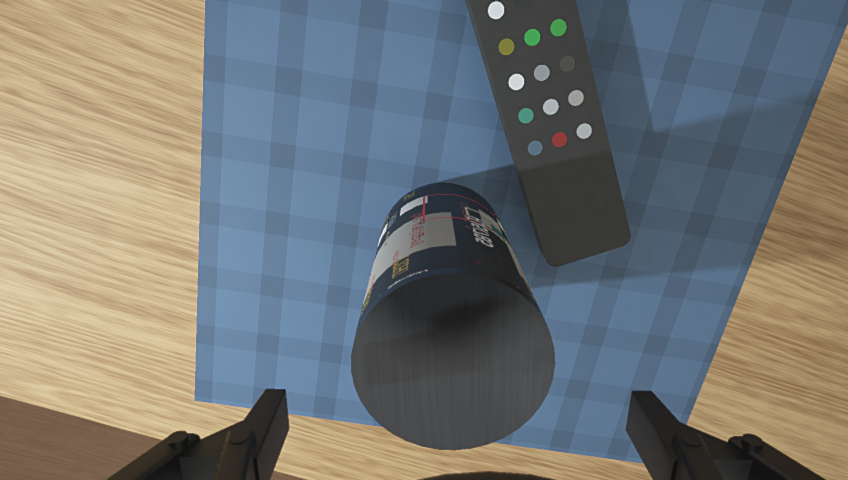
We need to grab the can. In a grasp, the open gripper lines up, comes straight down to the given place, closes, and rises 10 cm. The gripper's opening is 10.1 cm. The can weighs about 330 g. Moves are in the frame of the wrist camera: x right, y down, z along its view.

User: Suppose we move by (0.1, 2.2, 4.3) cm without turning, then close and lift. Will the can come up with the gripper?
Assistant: No.
